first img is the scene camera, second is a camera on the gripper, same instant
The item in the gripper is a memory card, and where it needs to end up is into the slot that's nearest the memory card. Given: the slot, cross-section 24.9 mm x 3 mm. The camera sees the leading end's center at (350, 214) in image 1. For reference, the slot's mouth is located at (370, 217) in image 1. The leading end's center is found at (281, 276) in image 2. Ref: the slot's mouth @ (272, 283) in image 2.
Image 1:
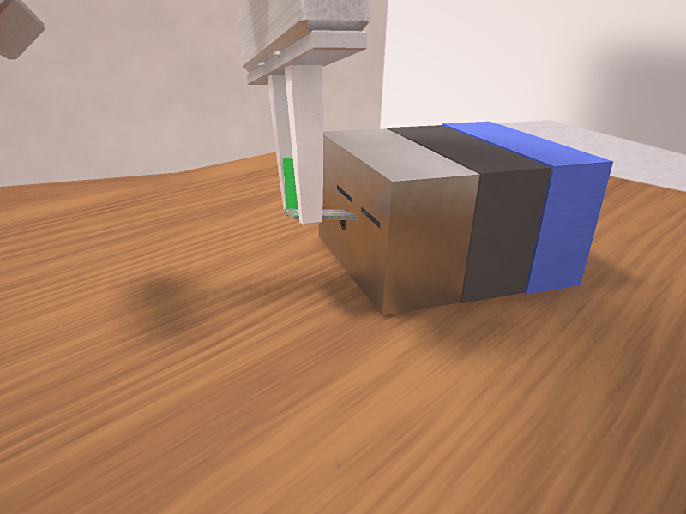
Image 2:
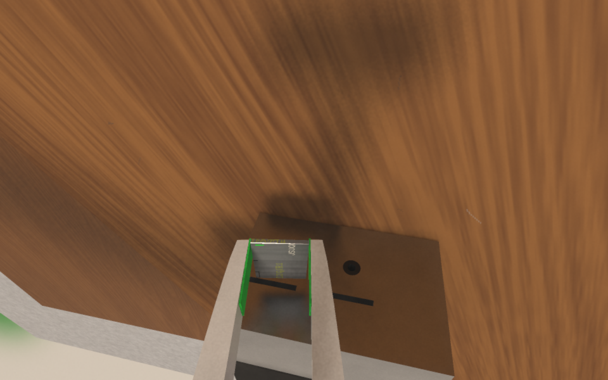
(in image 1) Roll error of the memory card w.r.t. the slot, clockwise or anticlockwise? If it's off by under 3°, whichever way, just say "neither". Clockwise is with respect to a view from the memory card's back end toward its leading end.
Anticlockwise

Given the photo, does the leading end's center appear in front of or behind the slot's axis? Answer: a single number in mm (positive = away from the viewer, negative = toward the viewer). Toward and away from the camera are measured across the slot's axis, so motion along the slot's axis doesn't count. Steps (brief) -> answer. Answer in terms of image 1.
Image 1: leading end at (350, 214), slot at (370, 217)
Image 2: leading end at (281, 276), slot at (272, 283)
Let g be the gap along the axis, d the offset away from image 1's camera, and s the offset downward in image 1
s ≈ -2.2 mm
In image 1 it looks 9.9 mm out along the axis: 0.92 g + 0.38 d = 9.9
In image 2 it looks 4.7 mm across the axis (right is positive): 1.0 d + 0.02 s = 4.7
Solving: g = 8.8 mm, d = 4.7 mm
Final answer: 4.7

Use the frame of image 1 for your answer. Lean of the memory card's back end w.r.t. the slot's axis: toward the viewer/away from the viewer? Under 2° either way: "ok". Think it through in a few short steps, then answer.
If it were straight, the memory card would be seen about 70° from end-on
It's seen about 71° from end-on
Its back end leans 71 - 70 = 1° away from the viewer, so its leading end points toward the viewer
Final answer: ok

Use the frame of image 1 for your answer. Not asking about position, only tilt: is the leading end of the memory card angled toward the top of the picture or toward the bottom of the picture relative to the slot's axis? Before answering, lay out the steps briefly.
Leading end at (350, 214)
30 mm back along its center line: (292, 214)
If it were straight, that would be at (293, 220)
The difference has a component of 6.8 px toward the top of the picture
At about 2.04 px/mm, that's 6.8 / 2.04 = 3.3 mm
Its back end leans asin(3.3 / 30) = 6° that way, so its leading end points toward the bottom of the picture
Final answer: Down
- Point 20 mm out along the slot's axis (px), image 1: (332, 221)
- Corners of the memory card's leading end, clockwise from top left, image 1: (343, 209), (358, 216), (358, 220), (343, 213)
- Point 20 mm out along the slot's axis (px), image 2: (269, 260)
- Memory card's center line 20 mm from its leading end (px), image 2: (280, 255)
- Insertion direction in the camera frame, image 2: [0.00, 0.73, 0.68]
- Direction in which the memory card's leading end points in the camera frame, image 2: [-0.04, 0.66, 0.75]
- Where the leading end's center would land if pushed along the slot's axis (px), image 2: (282, 285)
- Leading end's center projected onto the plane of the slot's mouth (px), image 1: (366, 213)
